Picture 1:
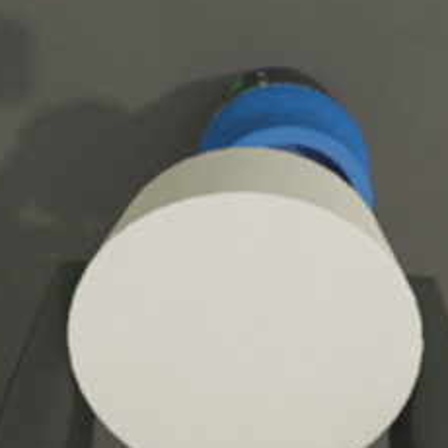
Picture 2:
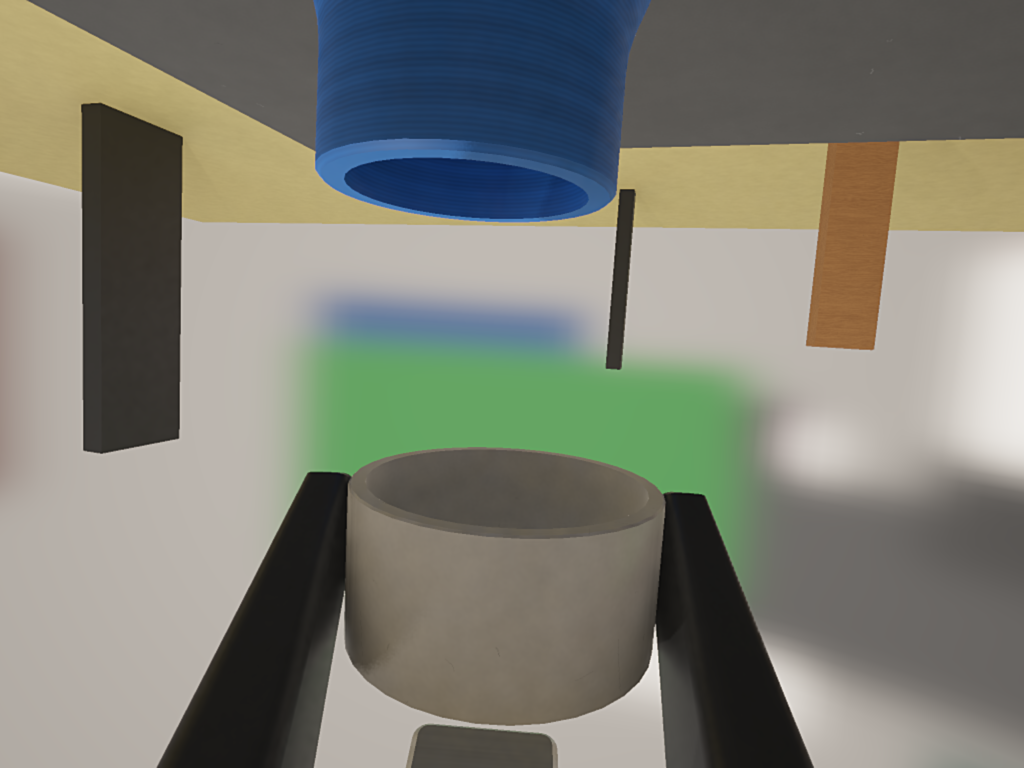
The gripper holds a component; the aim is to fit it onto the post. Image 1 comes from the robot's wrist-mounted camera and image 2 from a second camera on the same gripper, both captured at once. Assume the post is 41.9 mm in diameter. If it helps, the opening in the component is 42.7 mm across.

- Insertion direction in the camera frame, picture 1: [0.01, -0.28, 0.96]
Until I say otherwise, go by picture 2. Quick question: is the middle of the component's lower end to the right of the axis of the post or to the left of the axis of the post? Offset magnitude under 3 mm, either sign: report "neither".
Right
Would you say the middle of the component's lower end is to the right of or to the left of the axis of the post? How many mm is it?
8 mm right
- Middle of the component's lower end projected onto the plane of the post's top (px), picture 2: (525, 202)
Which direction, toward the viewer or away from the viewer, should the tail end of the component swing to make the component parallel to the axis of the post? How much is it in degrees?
0°
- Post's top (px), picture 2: (468, 194)
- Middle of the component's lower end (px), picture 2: (507, 479)
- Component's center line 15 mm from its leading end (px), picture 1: (245, 331)
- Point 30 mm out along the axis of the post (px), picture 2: (457, 401)
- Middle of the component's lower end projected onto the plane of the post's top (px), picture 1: (252, 202)
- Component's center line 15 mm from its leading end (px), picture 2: (502, 573)
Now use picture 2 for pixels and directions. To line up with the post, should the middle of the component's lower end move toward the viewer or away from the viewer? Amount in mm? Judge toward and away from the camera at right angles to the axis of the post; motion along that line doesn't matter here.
2 mm toward
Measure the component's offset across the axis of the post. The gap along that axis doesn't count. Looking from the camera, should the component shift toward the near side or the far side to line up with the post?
Near side
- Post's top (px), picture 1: (286, 213)
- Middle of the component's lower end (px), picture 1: (248, 284)
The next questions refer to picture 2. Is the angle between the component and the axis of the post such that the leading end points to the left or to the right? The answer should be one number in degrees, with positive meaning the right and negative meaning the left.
0
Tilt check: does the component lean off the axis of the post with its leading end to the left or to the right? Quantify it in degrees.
0°
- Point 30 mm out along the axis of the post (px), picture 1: (293, 268)
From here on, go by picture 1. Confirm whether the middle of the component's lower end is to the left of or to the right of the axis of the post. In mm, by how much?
8 mm left
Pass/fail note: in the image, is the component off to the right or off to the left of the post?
Off to the left
